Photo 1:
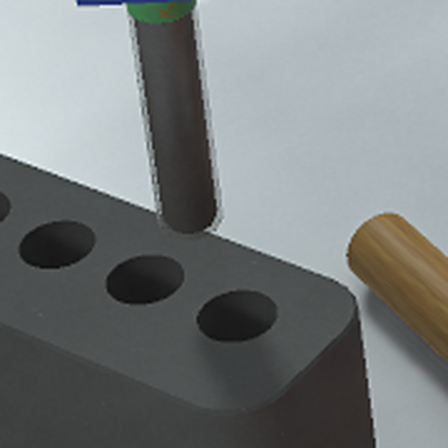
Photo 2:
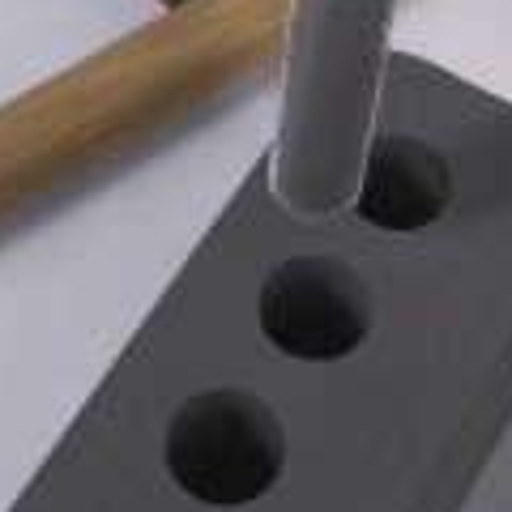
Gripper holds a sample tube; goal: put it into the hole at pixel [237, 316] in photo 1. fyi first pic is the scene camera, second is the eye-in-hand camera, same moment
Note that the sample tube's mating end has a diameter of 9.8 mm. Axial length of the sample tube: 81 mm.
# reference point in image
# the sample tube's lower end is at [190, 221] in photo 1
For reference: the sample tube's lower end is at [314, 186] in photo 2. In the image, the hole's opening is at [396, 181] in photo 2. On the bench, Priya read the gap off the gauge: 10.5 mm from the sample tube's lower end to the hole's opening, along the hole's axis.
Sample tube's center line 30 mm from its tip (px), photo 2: [342, 13]
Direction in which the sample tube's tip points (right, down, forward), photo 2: [-0.04, 0.67, 0.74]
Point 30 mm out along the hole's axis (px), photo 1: [210, 153]
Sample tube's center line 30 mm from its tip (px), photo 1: [169, 60]
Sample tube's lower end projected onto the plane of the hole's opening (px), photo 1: [200, 276]
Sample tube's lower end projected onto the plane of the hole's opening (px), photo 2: [309, 234]

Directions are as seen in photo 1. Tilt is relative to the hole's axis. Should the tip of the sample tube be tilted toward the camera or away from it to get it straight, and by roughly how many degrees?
Toward the camera, 3°

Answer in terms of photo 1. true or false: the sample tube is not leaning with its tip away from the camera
false

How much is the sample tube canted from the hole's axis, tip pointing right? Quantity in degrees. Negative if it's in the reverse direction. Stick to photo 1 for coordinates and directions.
-2

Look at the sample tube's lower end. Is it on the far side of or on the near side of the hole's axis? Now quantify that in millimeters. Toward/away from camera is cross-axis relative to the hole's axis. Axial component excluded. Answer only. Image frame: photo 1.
Far side, 11.0 mm

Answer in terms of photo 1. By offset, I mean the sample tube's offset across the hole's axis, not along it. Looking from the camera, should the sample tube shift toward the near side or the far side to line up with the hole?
Near side
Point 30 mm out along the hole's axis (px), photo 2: [422, 28]

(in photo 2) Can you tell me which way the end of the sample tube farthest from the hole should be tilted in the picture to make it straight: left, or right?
Left

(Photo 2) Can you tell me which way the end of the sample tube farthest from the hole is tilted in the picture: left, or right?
Right
